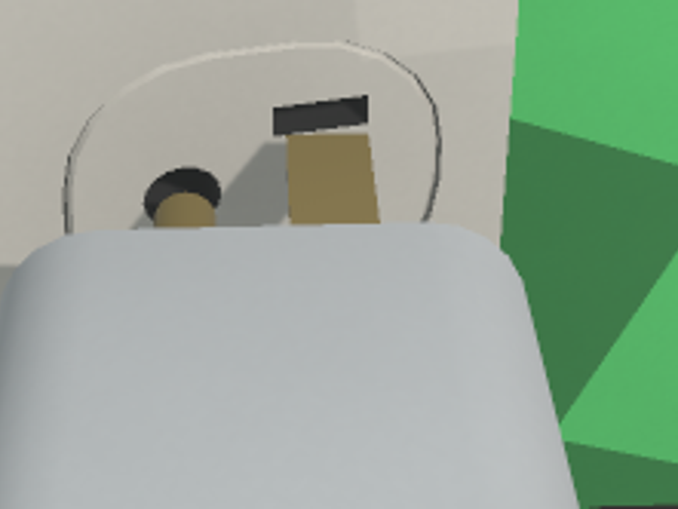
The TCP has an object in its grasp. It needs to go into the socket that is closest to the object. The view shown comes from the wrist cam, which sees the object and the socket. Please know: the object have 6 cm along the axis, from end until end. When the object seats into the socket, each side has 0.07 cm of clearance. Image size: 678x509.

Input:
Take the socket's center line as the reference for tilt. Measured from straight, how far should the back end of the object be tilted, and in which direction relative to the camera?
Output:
11°, away from the camera

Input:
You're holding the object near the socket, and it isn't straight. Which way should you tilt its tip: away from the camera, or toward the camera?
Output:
toward

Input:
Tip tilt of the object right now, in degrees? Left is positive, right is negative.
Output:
-8°
